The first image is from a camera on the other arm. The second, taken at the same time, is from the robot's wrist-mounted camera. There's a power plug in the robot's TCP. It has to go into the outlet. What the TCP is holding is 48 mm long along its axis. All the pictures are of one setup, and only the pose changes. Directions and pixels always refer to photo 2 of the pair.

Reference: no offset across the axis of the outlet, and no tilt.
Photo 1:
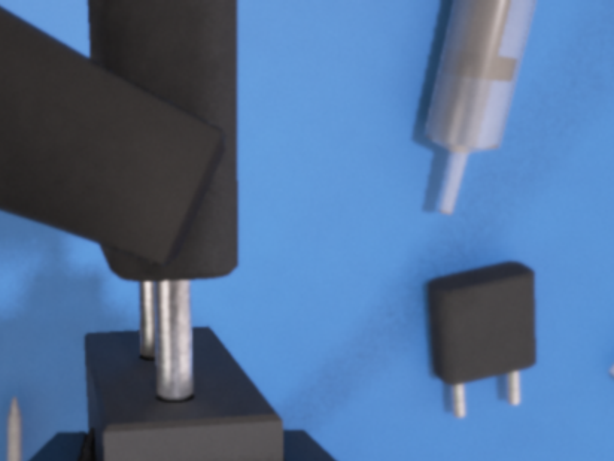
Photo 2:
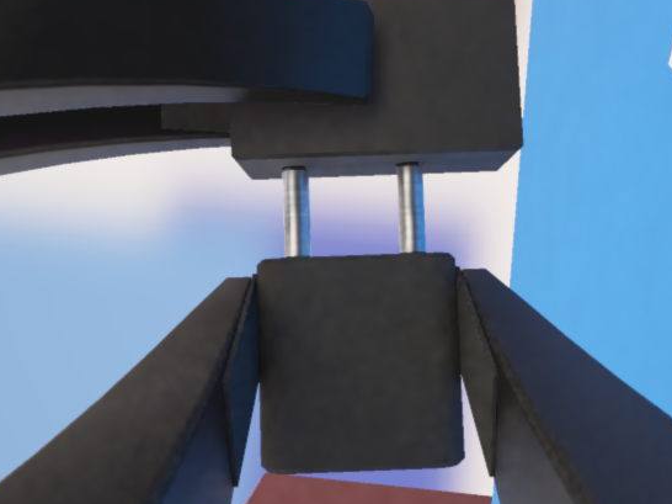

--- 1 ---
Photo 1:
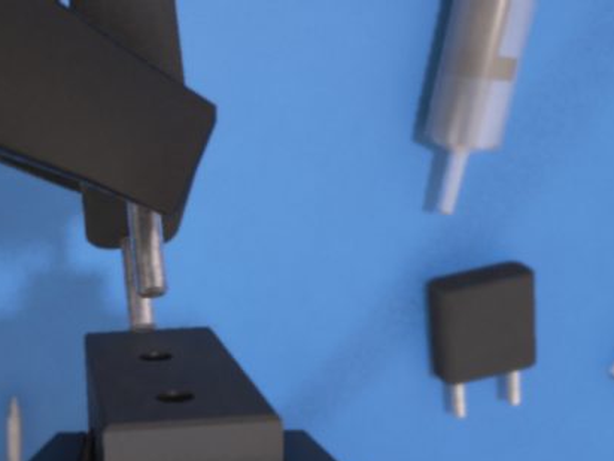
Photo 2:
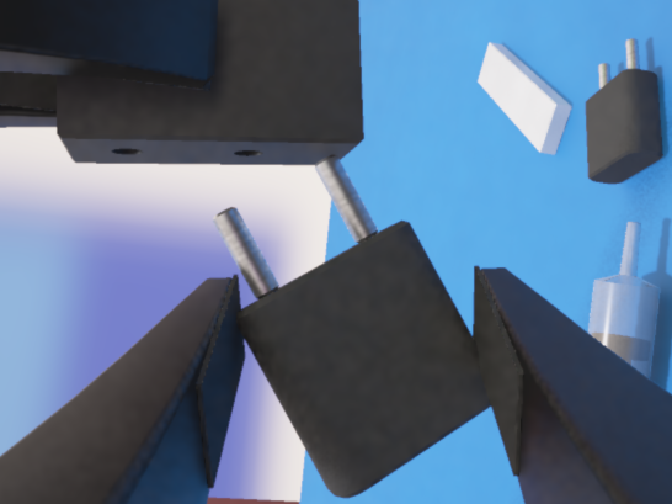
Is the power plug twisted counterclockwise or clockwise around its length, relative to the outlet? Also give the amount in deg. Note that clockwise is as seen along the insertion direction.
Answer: 0°

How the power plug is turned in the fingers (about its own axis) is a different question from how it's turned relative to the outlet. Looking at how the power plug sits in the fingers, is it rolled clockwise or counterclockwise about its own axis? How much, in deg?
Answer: clockwise, 16°

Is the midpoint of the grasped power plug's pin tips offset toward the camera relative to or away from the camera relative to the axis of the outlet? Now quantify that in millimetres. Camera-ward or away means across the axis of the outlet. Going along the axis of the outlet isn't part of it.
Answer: away, 1 mm

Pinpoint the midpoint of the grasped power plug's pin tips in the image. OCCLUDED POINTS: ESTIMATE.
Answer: x=274, y=184

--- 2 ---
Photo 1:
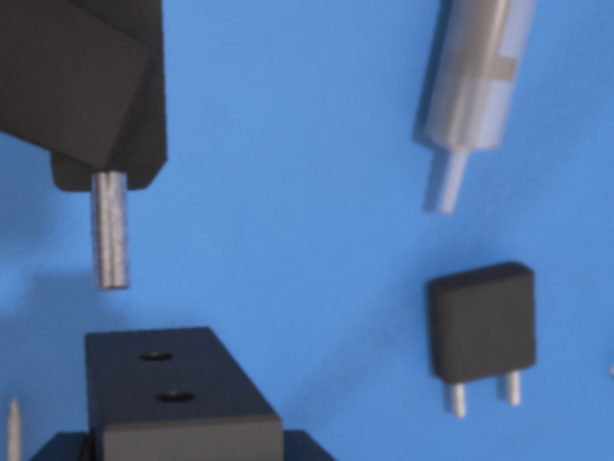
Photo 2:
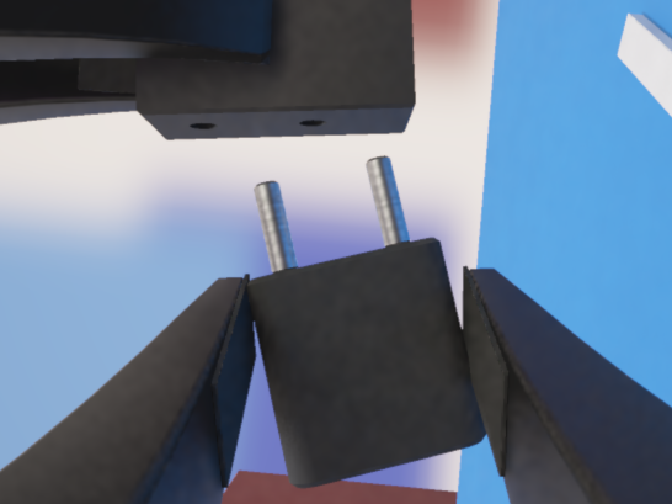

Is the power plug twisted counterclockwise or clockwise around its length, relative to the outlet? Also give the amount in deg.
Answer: clockwise, 2°

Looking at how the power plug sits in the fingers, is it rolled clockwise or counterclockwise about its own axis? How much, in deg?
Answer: clockwise, 3°

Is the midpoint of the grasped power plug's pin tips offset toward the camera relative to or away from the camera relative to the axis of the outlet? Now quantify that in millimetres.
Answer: toward, 6 mm

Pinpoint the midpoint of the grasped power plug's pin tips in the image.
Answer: x=321, y=170

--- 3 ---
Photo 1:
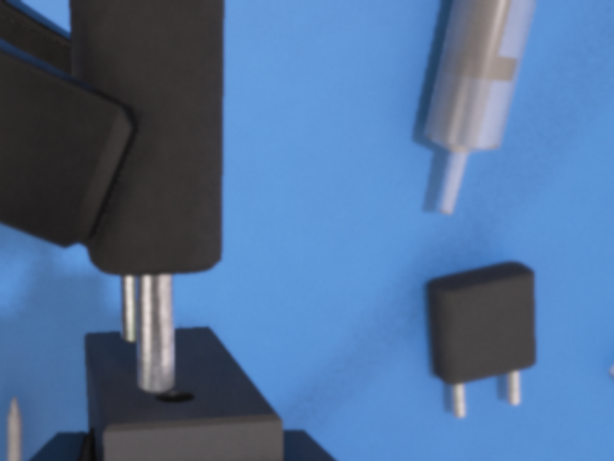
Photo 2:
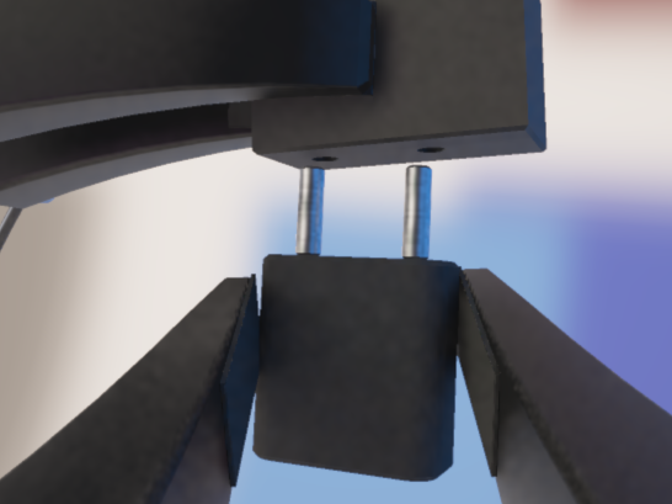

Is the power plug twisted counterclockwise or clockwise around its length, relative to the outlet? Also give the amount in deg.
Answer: counterclockwise, 1°

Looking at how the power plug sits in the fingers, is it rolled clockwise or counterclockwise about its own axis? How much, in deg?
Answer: counterclockwise, 22°

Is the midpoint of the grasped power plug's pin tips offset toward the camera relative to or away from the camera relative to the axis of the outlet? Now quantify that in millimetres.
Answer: toward, 2 mm

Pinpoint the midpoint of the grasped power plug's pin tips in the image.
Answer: x=364, y=166

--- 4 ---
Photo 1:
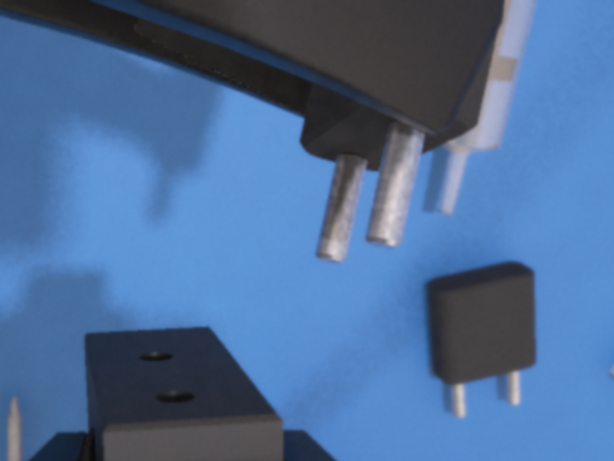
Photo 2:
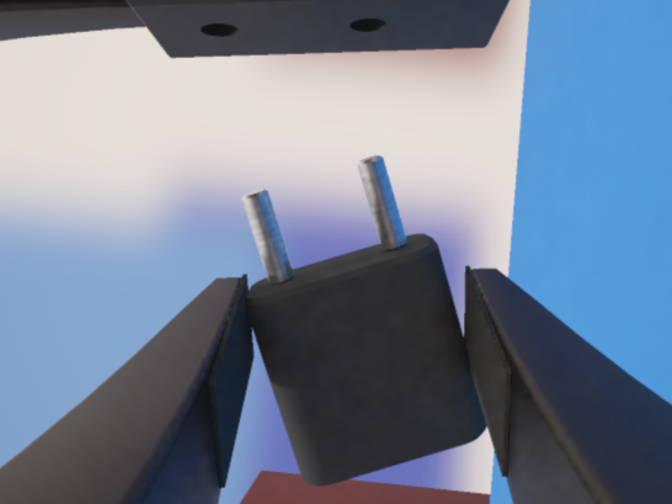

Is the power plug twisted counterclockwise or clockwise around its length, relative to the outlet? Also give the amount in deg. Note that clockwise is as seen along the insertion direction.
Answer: 0°

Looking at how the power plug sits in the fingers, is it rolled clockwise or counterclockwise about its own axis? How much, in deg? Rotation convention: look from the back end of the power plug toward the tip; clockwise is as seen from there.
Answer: clockwise, 2°

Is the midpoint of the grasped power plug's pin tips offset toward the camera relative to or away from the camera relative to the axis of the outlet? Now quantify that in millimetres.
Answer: away, 25 mm

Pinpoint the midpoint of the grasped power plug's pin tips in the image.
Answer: x=311, y=175

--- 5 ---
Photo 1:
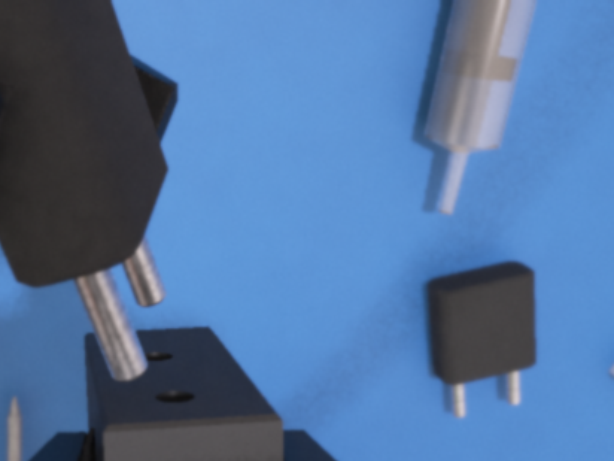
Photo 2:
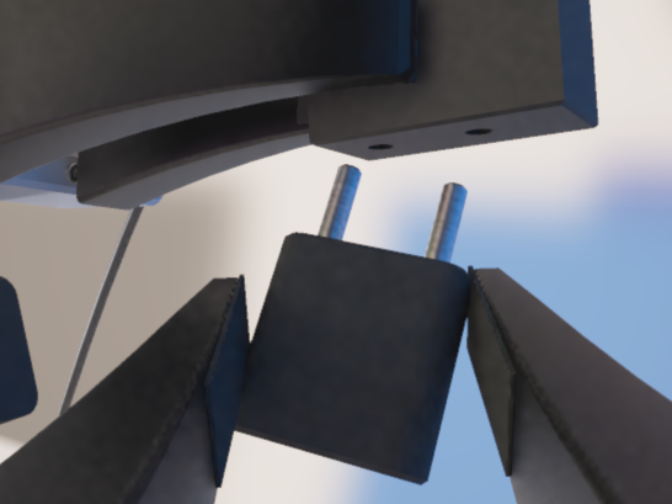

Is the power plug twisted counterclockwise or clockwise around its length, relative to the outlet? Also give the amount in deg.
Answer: clockwise, 17°

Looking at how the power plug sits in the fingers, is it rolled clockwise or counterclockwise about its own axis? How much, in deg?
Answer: counterclockwise, 12°

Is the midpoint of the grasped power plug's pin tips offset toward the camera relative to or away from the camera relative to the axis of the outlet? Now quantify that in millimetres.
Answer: toward, 1 mm

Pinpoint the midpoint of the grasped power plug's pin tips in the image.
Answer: x=402, y=177
